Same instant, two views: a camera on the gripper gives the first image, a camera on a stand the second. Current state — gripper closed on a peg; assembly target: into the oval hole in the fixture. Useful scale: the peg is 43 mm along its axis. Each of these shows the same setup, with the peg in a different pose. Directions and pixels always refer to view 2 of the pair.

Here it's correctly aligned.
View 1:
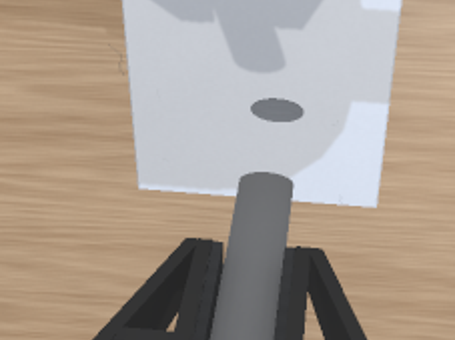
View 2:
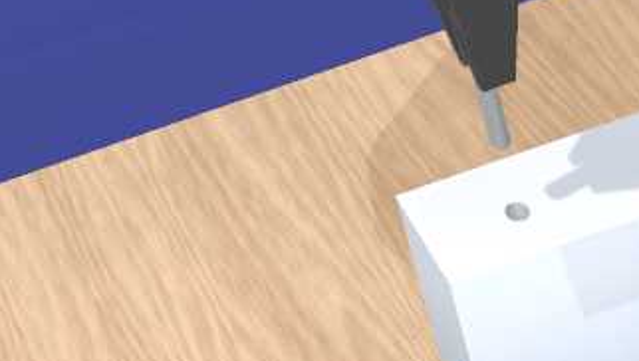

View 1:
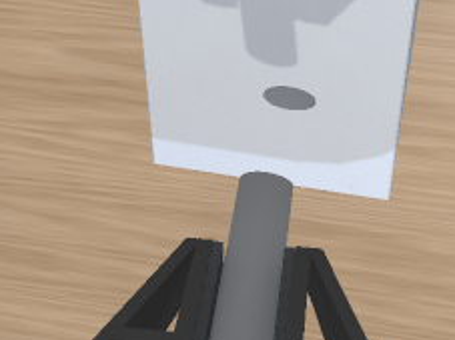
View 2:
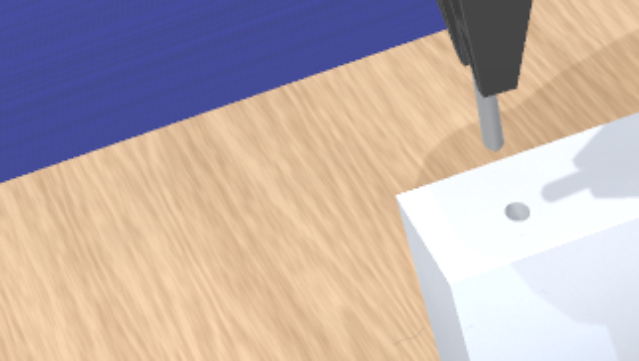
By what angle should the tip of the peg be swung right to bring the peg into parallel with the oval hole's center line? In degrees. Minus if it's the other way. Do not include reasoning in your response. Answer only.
4
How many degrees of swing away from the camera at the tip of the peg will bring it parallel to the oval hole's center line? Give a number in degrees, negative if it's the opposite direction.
-5
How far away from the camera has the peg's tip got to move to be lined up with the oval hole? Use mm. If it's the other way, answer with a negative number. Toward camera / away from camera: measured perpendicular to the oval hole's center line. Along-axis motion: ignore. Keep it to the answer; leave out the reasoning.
0.2
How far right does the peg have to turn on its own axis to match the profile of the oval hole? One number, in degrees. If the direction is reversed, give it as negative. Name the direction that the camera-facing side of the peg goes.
7
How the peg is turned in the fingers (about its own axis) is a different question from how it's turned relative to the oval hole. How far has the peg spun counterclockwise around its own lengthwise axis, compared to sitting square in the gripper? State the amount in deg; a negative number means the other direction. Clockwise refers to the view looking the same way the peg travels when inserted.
-7
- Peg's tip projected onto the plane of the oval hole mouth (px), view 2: [511, 214]
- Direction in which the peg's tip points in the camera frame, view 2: [0.06, 0.84, 0.54]
